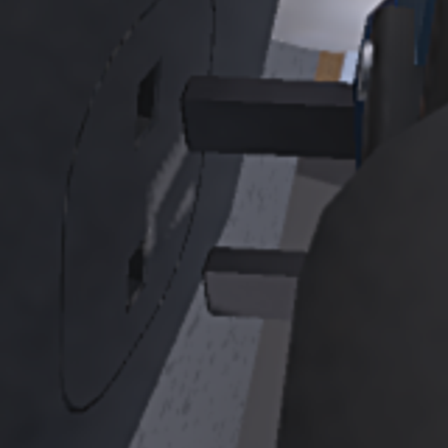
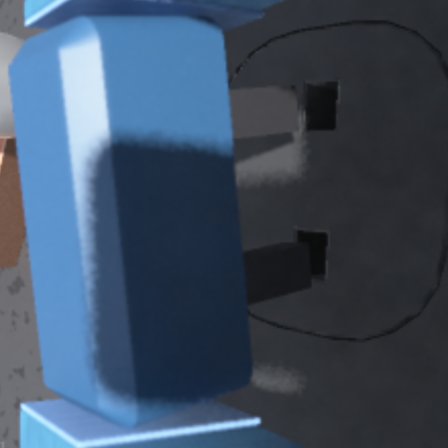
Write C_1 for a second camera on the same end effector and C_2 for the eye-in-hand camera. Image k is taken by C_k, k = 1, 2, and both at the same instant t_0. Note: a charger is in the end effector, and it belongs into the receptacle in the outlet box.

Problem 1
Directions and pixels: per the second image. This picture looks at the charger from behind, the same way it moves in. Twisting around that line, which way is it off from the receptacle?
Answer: Counterclockwise.
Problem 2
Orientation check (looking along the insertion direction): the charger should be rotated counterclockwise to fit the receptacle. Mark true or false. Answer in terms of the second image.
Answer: False
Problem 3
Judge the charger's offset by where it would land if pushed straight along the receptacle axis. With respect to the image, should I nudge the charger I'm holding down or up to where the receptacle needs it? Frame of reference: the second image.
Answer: up
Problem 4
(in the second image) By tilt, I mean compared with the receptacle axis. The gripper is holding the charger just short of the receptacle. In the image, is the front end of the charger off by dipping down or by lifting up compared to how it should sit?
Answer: up
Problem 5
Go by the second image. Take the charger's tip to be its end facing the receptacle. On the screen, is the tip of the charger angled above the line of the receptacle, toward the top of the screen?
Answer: Yes
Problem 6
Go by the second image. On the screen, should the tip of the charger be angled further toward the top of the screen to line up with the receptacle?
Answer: No
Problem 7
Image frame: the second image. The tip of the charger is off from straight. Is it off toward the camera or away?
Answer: toward
